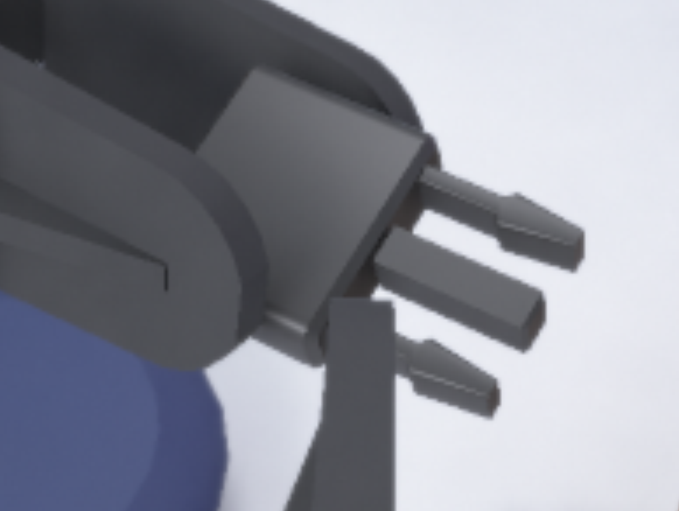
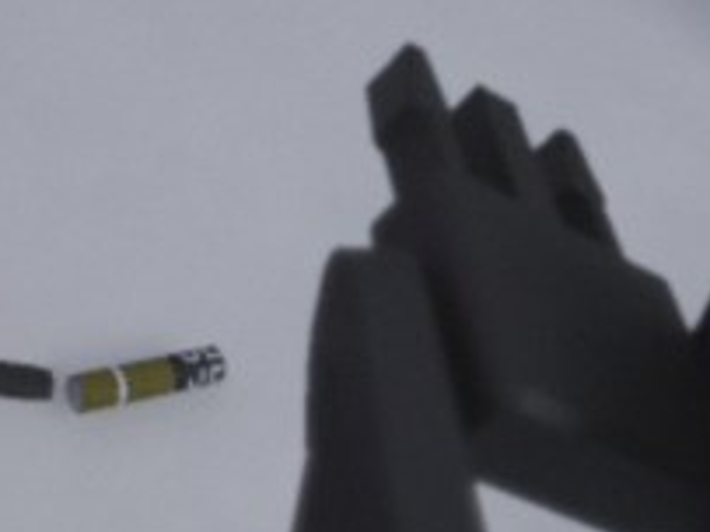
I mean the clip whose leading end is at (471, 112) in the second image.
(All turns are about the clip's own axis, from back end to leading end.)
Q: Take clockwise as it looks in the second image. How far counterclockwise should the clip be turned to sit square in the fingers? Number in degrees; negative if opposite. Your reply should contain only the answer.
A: 31
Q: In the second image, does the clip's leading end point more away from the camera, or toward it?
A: Away
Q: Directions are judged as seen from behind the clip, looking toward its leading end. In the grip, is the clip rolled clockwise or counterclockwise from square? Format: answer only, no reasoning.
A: Clockwise
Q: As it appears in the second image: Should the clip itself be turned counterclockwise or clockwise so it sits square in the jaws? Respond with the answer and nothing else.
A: Counterclockwise
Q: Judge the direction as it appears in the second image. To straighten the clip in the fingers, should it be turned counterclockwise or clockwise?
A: Counterclockwise
